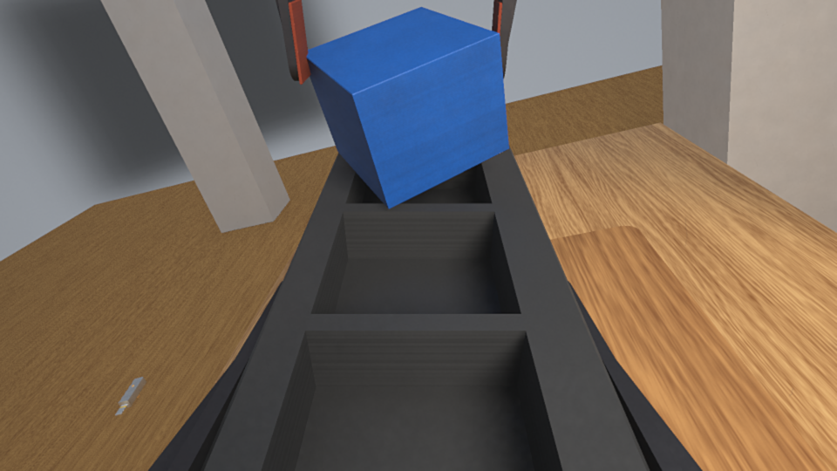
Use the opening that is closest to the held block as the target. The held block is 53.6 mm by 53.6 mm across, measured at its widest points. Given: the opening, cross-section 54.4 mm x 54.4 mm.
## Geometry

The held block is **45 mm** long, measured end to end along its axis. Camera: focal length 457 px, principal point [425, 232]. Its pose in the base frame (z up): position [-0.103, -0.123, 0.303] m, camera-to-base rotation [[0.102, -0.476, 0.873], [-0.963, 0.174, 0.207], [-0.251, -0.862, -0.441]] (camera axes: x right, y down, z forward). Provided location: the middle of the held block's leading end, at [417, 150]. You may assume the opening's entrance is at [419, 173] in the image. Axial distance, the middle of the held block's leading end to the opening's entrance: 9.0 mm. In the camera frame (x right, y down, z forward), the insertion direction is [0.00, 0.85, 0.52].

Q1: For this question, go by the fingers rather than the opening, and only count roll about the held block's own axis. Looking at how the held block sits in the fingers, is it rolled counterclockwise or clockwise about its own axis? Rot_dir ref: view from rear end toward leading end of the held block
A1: Counterclockwise
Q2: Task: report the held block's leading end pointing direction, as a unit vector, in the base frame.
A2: [0.25, 0.08, -0.97]
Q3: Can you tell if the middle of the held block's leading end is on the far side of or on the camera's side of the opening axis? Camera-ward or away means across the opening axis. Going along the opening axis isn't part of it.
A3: Far side
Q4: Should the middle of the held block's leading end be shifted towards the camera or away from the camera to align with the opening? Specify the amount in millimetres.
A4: Towards, 3 mm
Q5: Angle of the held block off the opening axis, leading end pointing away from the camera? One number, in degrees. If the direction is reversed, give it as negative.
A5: +10
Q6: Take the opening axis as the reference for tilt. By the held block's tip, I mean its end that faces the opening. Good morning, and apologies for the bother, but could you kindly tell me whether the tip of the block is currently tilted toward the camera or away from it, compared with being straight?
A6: Away
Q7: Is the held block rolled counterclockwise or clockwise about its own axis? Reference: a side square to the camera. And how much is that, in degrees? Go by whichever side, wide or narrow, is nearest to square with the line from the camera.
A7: Counterclockwise, 22°
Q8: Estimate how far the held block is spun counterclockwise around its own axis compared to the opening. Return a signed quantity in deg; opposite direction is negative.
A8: +28
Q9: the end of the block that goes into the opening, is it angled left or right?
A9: right
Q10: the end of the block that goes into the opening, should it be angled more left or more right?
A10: left
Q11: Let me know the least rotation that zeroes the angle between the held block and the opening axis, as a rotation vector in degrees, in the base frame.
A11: [10, 11, 3]
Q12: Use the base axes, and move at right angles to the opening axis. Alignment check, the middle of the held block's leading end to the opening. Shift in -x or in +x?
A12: -x
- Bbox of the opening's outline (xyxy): [345, 149, 492, 203]
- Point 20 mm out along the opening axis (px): [419, 127]
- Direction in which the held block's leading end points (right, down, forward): [0.19, 0.73, 0.66]
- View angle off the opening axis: 66°
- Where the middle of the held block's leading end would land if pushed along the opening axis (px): [418, 170]
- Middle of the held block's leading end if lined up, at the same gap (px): [419, 153]
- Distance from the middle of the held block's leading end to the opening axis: 3 mm
